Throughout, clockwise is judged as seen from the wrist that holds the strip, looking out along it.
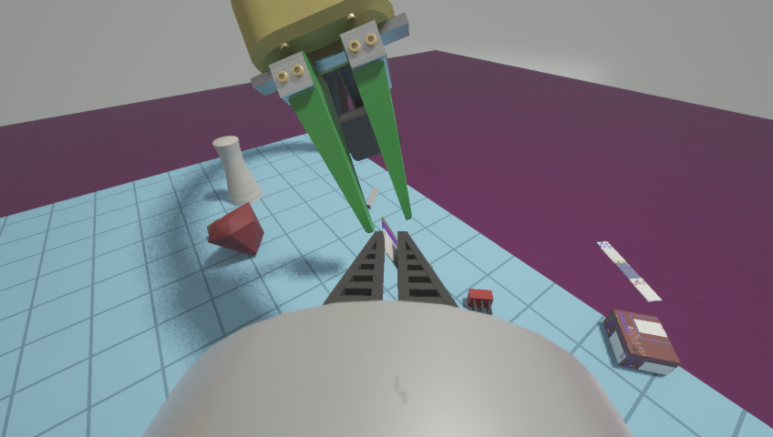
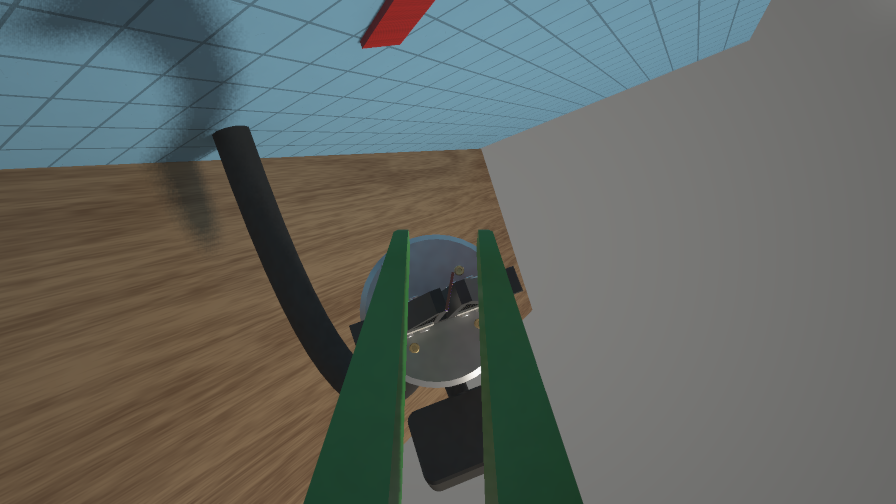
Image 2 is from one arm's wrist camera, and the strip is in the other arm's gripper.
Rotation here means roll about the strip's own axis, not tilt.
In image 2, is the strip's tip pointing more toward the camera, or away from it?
Toward

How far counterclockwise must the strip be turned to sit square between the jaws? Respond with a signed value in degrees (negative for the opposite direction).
-30
